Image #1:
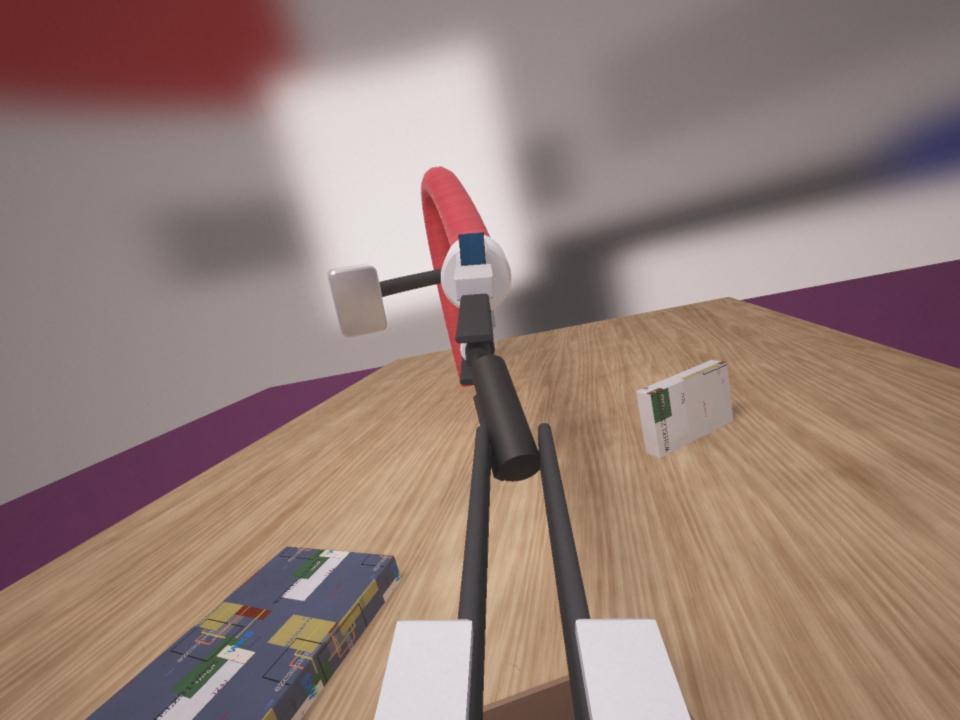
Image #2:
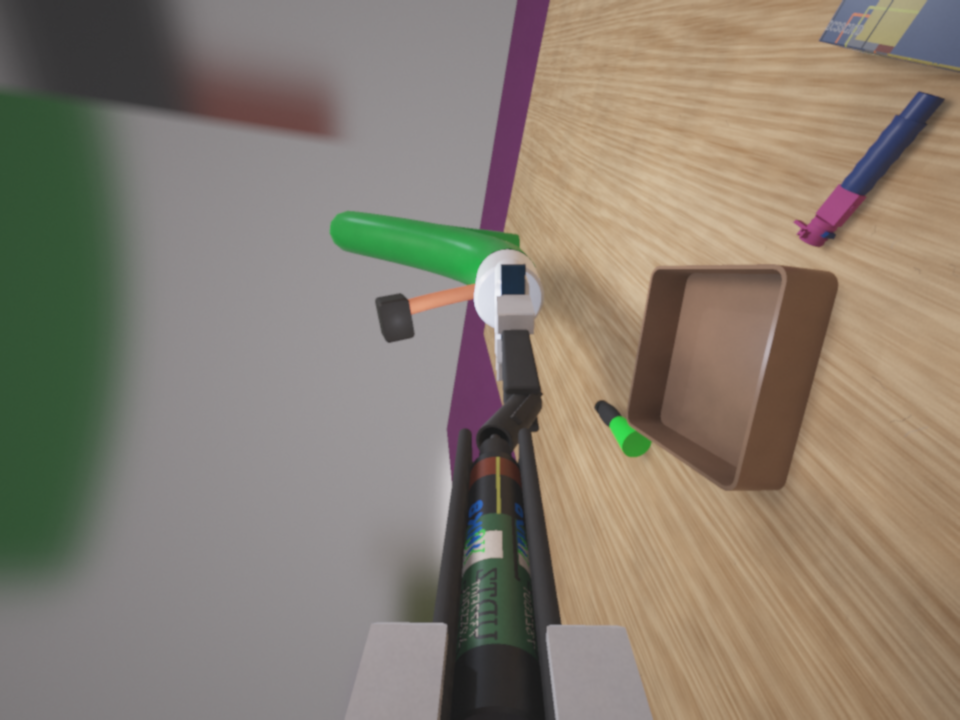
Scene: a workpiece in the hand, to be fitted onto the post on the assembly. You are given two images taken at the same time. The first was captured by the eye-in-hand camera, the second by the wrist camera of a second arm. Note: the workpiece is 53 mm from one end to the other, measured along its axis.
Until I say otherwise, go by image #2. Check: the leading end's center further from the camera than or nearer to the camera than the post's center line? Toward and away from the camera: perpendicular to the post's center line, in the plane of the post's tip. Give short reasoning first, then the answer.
Image #2: leading end at (494, 442), post at (495, 438)
Image #1: leading end at (488, 368), post at (477, 366)
Let g be the gap along the axis, d the offset away from image #2's camera, and s the offset to the right in image #2
s ≈ -0.4 mm
In image #2 it looks -1.6 mm out along the axis: 0.55 g - 0.83 d = -1.6
In image #1 it looks 4.6 mm across the axis (right is positive): 1.0 d + 0.07 s = 4.6
Solving: g = 4.1 mm, d = 4.6 mm
Answer: further
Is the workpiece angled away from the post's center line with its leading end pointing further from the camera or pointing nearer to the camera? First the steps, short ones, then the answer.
Leading end at (494, 442)
50 mm back along its center line: (525, 404)
If it were straight, that would be at (493, 387)
The difference has a component of 14.2 px further from the camera
At about 1.71 px/mm, that's 14.2 / 1.71 = 8.3 mm
Its back end leans asin(8.3 / 50) = 10° that way, so its leading end points nearer to the camera
Answer: nearer
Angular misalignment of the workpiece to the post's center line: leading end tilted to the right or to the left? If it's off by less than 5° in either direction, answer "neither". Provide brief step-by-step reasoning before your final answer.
Leading end at (494, 442)
50 mm back along its center line: (525, 404)
If it were straight, that would be at (493, 387)
The difference has a component of 31.8 px to the right
At about 1.93 px/mm, that's 31.8 / 1.93 = 16.5 mm
Its back end leans asin(16.5 / 50) = 19° that way, so its leading end points to the left
Answer: left
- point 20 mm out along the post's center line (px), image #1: (478, 385)
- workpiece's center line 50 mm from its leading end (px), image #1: (517, 460)
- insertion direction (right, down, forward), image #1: [-0.01, -0.39, 0.92]
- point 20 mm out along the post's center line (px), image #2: (494, 412)
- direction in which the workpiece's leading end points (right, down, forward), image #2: [-0.36, 0.21, -0.91]
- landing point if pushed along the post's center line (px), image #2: (494, 448)
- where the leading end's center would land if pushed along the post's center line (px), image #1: (487, 364)
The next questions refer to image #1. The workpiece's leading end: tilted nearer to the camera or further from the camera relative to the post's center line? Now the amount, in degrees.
nearer, 19°
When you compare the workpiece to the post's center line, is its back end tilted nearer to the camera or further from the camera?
further
